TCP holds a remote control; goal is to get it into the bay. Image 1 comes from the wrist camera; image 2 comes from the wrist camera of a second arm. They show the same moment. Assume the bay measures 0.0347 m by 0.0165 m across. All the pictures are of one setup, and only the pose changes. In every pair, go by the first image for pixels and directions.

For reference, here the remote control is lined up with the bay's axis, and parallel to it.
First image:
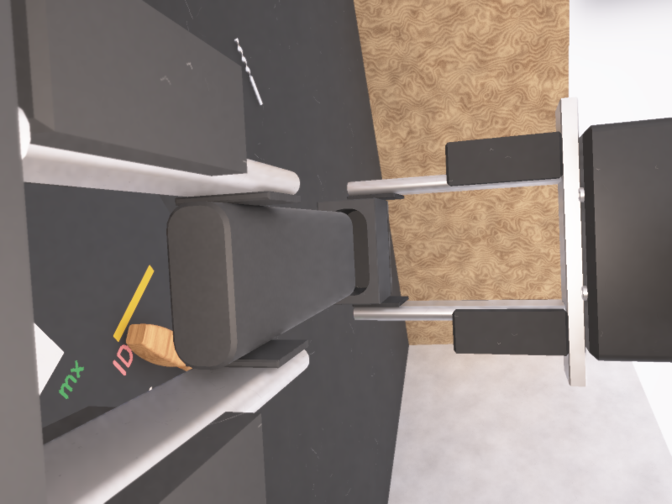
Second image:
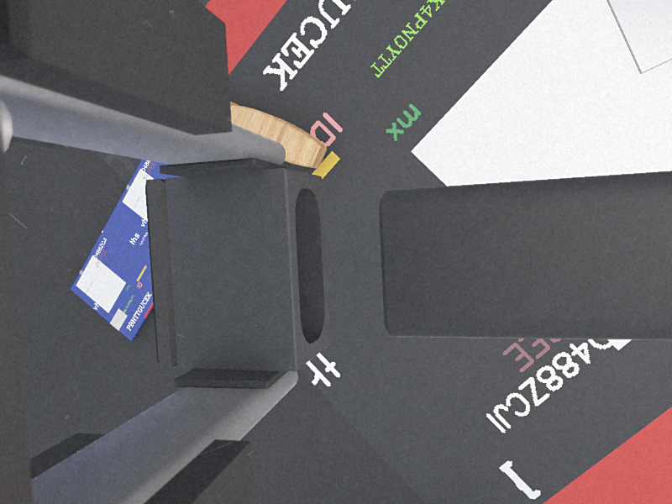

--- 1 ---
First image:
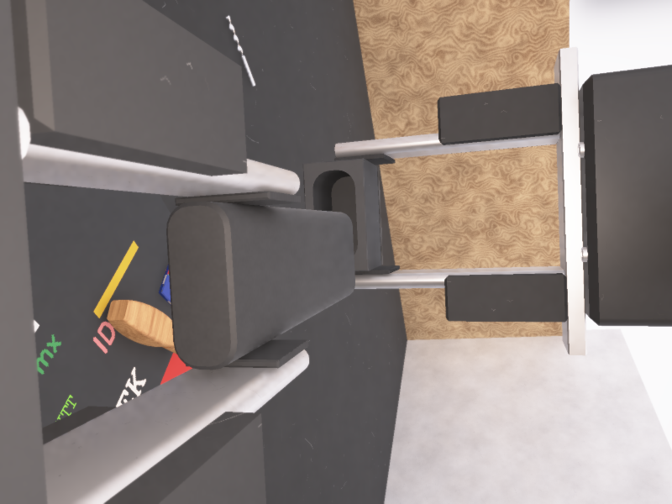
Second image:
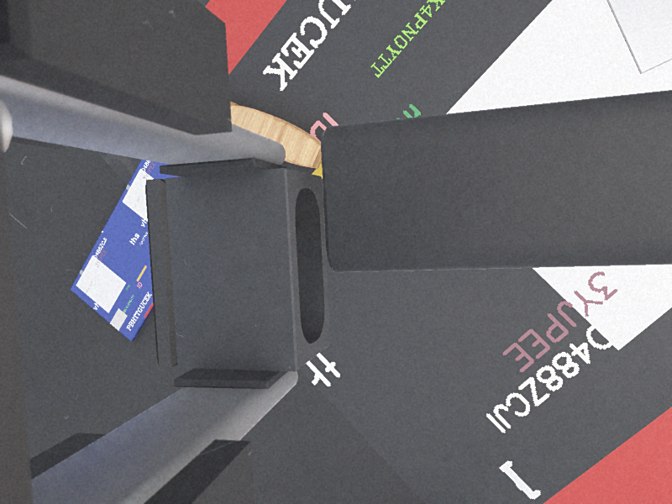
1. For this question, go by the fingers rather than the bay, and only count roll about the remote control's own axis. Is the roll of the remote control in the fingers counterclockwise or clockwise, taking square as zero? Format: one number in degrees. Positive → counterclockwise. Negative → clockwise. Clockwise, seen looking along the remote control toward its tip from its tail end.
0.0
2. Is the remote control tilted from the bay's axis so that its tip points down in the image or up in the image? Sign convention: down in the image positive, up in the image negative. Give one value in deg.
0.0
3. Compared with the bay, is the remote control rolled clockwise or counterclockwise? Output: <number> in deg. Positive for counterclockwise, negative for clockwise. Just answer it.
0.1
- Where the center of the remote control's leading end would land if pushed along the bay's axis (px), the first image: [341, 254]

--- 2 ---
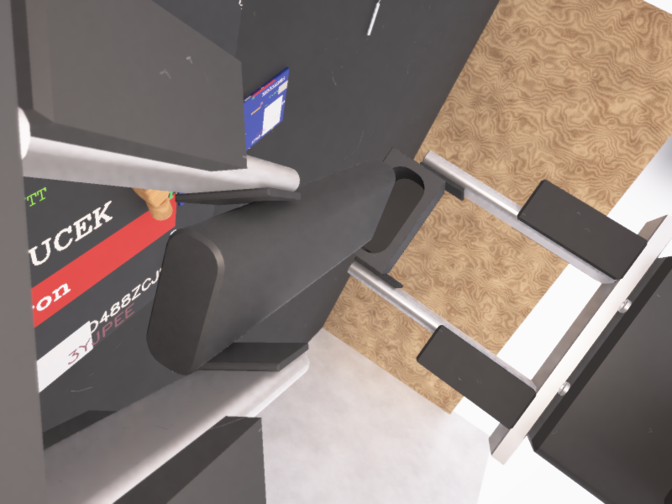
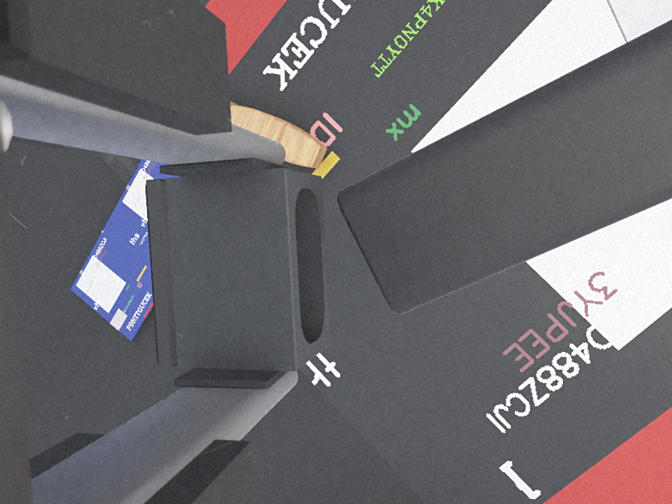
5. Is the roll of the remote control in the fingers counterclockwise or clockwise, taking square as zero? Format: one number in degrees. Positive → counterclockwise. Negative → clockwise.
-29.6
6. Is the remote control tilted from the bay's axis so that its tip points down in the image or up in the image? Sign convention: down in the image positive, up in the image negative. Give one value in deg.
-17.8
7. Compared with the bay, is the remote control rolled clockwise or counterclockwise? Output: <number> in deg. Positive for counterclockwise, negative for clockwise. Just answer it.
8.3
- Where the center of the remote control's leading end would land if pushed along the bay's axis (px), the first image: [371, 206]

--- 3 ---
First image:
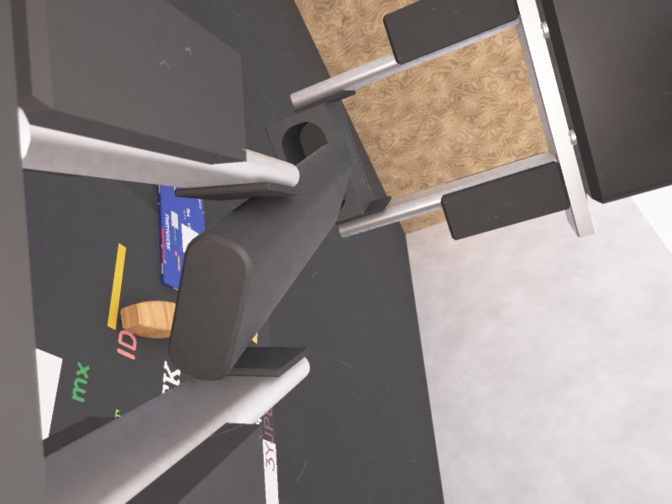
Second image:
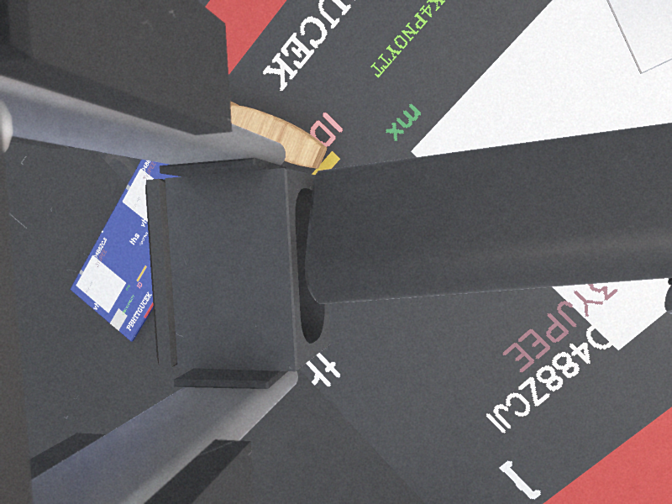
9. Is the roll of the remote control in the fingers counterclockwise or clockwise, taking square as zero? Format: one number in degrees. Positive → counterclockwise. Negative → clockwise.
-22.8
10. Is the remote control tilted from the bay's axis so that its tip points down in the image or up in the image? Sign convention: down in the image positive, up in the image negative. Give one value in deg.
-4.2
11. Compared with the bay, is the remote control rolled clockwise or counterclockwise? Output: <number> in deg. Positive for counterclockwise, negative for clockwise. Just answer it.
-36.9
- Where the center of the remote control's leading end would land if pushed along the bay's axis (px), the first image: [329, 185]
